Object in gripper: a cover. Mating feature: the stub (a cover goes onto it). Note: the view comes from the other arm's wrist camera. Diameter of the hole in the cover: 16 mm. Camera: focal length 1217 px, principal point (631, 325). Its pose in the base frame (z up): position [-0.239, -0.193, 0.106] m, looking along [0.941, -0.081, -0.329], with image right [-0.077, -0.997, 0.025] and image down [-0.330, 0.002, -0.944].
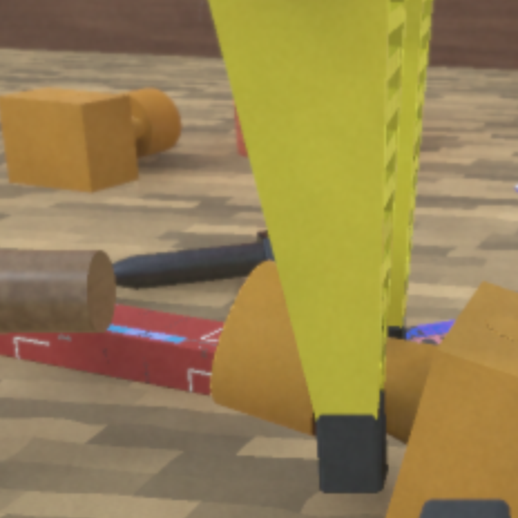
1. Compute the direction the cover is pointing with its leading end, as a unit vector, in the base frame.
[0.15, 0.95, 0.29]
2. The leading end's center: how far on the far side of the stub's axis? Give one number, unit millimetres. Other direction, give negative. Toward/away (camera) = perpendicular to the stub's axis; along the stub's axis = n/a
-11.6
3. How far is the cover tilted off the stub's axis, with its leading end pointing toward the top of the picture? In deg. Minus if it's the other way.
19
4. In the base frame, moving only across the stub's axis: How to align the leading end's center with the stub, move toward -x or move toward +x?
+x
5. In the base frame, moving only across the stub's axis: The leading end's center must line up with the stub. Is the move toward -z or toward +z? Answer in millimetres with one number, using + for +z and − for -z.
3.1
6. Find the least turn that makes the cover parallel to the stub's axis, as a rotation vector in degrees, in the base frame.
[-17, 0, 9]
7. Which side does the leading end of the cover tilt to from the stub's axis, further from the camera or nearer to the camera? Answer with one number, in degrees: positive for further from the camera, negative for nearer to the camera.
3
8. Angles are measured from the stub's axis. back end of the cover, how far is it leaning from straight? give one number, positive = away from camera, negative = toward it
-3°
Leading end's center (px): (243, 332)
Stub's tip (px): (101, 291)
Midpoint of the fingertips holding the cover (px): (368, 437)
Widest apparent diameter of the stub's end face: 83 px
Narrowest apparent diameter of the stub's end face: 29 px
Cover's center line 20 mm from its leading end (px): (355, 369)
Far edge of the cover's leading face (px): (263, 331)
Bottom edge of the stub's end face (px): (102, 332)
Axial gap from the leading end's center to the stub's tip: 27.5 mm
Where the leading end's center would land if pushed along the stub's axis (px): (77, 332)
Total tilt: 19°
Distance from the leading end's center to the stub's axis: 13.6 mm
